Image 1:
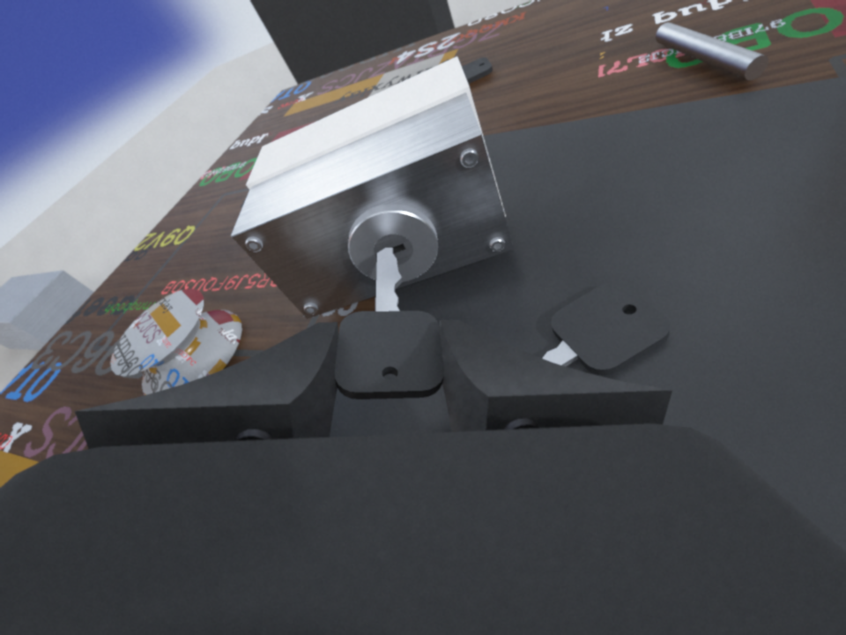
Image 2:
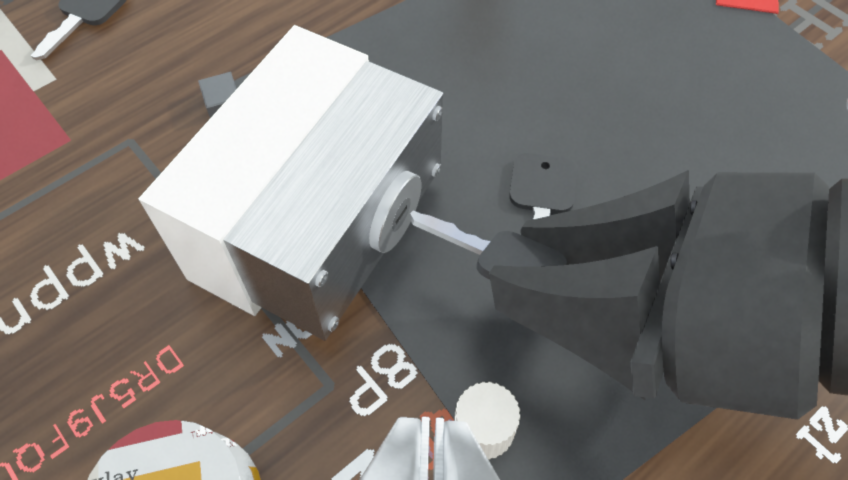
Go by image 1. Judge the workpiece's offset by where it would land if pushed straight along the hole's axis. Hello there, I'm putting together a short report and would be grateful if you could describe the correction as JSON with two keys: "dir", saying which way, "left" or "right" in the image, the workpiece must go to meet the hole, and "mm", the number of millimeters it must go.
{"dir": "right", "mm": 1.6}
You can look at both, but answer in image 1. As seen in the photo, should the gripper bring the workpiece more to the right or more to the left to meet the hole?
It should bring it more to the right.
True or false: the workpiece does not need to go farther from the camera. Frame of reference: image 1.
False
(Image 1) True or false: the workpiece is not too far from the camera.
True
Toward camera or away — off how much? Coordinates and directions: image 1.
3.4 mm toward the camera.
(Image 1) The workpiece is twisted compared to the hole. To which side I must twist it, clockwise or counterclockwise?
Counterclockwise
